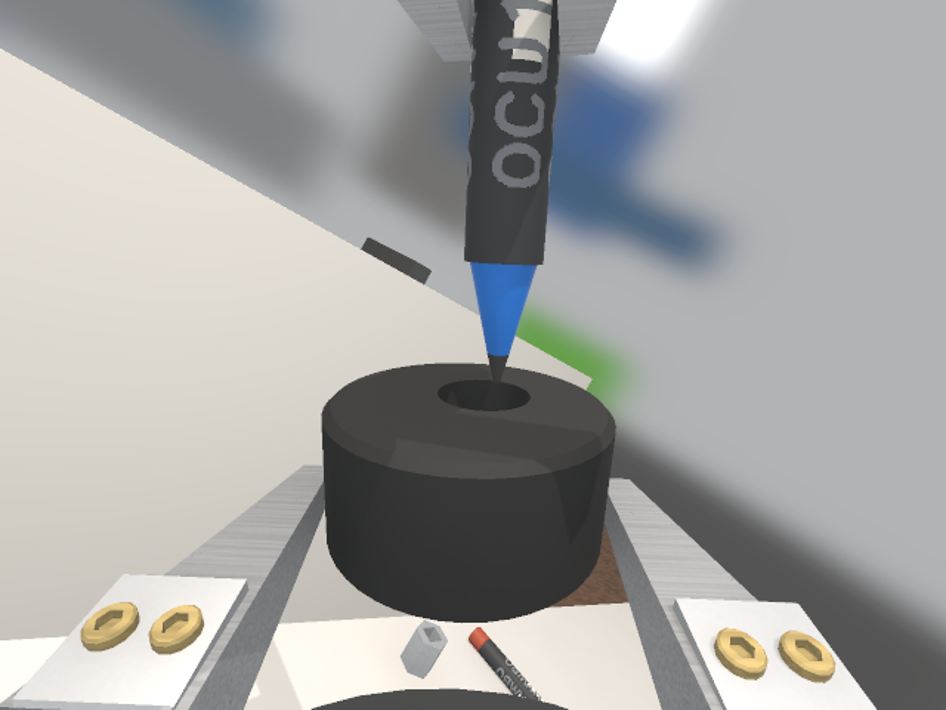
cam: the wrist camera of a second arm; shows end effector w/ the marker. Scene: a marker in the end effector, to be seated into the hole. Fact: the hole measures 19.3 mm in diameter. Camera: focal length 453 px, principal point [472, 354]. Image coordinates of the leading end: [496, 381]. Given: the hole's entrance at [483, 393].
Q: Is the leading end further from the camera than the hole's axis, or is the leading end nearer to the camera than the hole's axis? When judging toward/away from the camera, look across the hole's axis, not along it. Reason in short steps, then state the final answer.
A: Leading end at [496, 381], hole at [483, 393]
Gap along the axis ≈ 1.5 mm
Pushed straight in, it lands at [496, 388]
Its miss has a component of 6.5 px further from the camera
Scale that way ≈ 1.53 px/mm
Offset = 6.5 / 1.53 = 4.2 mm
Answer: further

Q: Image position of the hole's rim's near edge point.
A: [482, 410]

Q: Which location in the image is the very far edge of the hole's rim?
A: [485, 380]

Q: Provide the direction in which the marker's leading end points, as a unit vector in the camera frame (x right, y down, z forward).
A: [-0.04, 0.97, 0.25]

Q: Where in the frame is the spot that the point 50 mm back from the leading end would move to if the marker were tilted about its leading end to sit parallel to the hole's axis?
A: [511, 127]

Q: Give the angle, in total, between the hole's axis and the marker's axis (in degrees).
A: 0 degrees
